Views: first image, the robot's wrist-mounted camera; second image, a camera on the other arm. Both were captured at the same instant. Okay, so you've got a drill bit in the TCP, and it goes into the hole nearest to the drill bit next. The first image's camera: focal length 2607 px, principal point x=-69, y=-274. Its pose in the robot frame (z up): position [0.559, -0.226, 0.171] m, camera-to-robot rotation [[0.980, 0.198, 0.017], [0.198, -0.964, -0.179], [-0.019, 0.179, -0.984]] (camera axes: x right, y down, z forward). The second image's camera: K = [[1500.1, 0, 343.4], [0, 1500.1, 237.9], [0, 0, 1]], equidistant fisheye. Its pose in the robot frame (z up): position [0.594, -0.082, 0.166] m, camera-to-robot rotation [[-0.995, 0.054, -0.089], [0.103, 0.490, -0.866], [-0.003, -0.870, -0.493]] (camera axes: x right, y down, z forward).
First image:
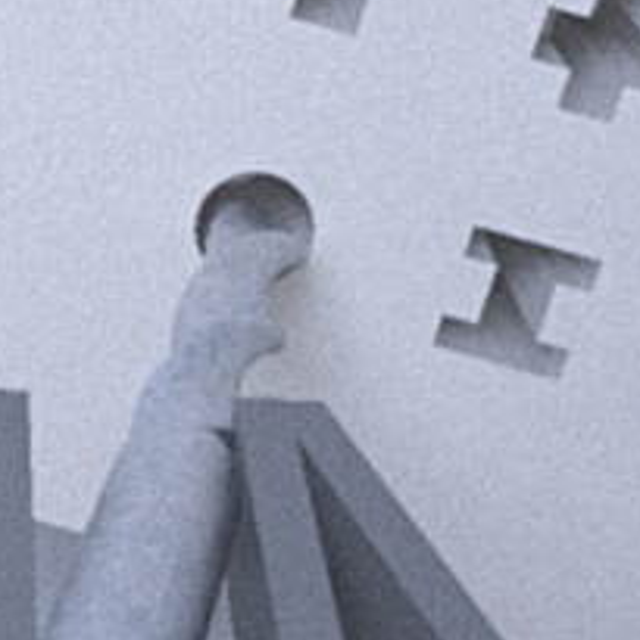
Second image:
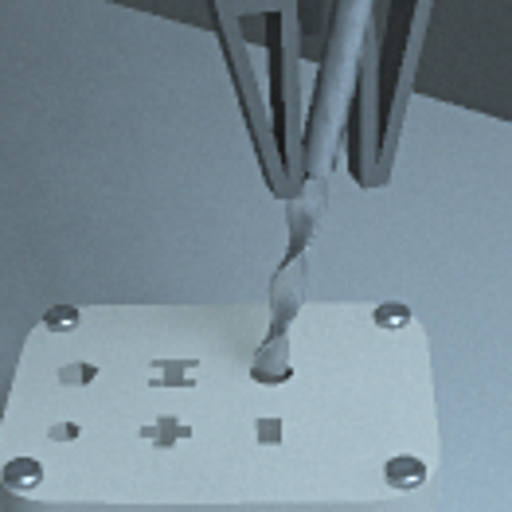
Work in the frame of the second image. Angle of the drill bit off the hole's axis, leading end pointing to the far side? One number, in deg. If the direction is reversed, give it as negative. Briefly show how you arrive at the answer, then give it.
If it were straight, the drill bit would be seen about 56° from end-on
It's seen about 55° from end-on
Its tail end leans 56 - 55 = 1° to the near side, so its leading end points to the far side
=> 1
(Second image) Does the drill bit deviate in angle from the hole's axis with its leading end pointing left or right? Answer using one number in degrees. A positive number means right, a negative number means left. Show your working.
Leading end at x=268, y=368
50 mm back along its center line: x=335, y=82
If it were straight, that would be at x=258, y=73
The difference has a component of 76.5 px right
At about 7.12 px/mm, that's 76.5 / 7.12 = 10.7 mm
Its tail end leans asin(10.7 / 50) = 12° that way, so its leading end points left
=> -12
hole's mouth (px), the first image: x=254, y=228
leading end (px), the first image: x=262, y=234
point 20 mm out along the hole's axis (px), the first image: x=296, y=380
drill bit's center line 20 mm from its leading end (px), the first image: x=221, y=355
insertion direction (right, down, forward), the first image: [0.02, -0.18, 0.98]
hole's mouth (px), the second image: x=271, y=372
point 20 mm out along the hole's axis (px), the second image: x=267, y=262
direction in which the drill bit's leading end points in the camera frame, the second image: [-0.21, 0.85, 0.49]
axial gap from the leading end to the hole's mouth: 0.8 mm
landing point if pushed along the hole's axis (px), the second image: x=268, y=372
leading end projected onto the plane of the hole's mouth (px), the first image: x=261, y=229
